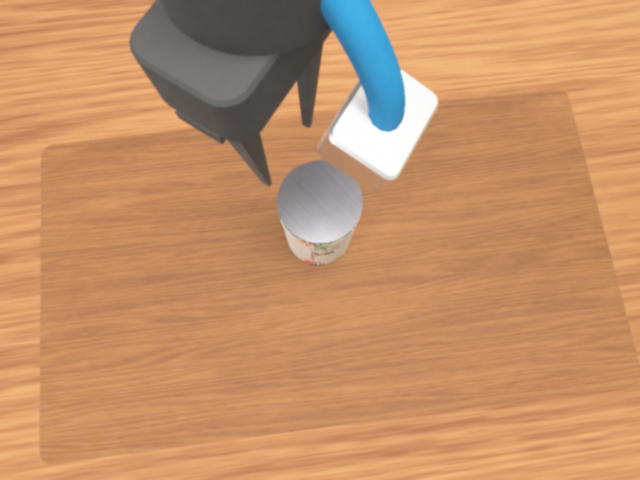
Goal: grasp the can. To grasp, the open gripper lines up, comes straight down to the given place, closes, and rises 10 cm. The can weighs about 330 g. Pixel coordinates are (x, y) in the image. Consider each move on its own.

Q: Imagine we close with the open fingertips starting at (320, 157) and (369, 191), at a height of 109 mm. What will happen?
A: It slips out as the fingers close.

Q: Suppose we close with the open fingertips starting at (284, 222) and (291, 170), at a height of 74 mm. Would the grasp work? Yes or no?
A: No
